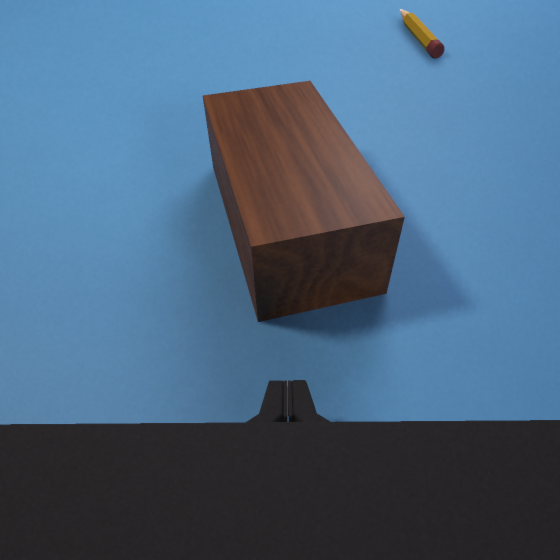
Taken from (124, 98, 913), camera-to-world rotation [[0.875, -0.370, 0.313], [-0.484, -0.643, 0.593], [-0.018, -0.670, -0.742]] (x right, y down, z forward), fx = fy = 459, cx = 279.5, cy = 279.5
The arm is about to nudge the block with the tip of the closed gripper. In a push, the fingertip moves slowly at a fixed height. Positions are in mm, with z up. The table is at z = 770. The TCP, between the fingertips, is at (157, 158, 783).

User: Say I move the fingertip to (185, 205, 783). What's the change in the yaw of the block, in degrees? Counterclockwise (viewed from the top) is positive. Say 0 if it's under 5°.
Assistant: 0

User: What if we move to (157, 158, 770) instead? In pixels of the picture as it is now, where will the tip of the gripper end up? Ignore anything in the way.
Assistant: (287, 418)

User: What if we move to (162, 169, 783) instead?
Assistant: (284, 365)

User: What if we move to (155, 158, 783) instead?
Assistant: (284, 402)

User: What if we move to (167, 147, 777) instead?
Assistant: (332, 421)
